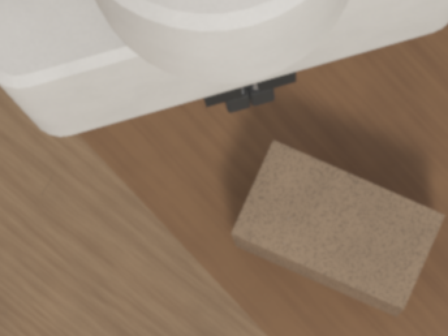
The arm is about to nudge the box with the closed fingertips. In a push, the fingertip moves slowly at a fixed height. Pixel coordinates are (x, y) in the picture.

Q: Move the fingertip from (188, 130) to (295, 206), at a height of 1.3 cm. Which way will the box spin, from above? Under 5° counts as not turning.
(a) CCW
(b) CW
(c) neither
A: c
